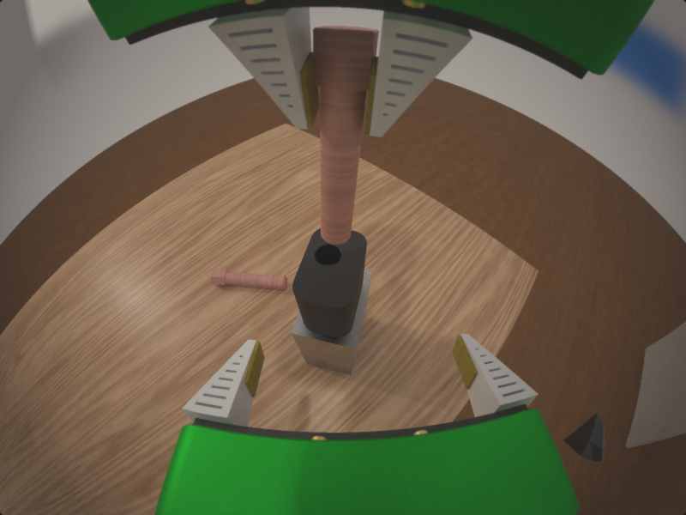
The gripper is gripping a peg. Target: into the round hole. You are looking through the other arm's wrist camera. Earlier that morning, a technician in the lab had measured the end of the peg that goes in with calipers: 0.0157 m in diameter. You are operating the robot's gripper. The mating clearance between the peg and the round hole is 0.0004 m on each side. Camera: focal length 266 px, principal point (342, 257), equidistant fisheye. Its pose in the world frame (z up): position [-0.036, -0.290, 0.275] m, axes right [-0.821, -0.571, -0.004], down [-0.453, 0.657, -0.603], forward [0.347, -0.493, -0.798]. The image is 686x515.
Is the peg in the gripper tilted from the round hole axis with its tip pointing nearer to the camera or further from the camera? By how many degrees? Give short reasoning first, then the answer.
If it were straight, the peg would be seen about 42° from end-on
It's seen about 41° from end-on
Its upper end leans 42 - 41 = 1° nearer to the camera, so its tip points further from the camera
=> 1° further

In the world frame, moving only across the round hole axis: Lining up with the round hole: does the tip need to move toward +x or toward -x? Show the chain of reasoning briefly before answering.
Move to the right ≈ -5.1 mm, along [-0.78, -0.63, 0.00]
Move further from the camera ≈ 9.7 mm, along [0.63, -0.78, 0.00]
x: -5.1 × -0.78 + 9.7 × 0.63 = 10.1 mm
=> +x

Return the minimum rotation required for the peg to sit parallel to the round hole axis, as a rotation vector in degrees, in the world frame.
[-1, 3, 0]

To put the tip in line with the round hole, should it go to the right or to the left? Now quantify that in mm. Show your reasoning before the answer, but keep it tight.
Tip at (335, 234), round hole at (328, 254)
Gap along the axis ≈ 28.6 mm
Pushed straight in, it lands at (337, 266)
Its miss has a component of 8.1 px to the right
Scale that way ≈ 1.61 px/mm
Offset = 8.1 / 1.61 = 5.0 mm
=> 5.0 mm left

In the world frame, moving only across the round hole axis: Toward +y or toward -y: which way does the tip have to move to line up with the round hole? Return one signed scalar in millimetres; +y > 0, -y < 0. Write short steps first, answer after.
Move to the right ≈ -5.1 mm, along [-0.78, -0.63, 0.00]
Move further from the camera ≈ 9.7 mm, along [0.63, -0.78, 0.00]
y: -5.1 × -0.63 + 9.7 × -0.78 = -4.4 mm
=> -4.4

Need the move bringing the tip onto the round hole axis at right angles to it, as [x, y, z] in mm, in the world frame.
[10.0, -4.3, 0.0]

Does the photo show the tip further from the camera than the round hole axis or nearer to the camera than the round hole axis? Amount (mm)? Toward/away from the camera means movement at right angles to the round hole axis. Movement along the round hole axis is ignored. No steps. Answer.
9.7 mm nearer

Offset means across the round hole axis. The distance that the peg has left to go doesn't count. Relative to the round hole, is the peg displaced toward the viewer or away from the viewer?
Toward the viewer

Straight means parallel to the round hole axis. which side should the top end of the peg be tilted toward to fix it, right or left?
left

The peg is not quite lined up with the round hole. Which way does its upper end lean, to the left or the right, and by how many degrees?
To the right, 3°

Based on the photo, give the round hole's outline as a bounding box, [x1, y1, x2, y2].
[315, 244, 341, 264]

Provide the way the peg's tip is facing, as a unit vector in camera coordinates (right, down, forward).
[-0.05, 0.59, 0.80]

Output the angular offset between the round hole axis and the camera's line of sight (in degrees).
38

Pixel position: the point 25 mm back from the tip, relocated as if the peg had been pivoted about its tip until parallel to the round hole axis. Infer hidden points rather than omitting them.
(334, 198)

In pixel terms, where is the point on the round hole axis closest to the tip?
(325, 222)

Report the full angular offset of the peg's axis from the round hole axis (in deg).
3
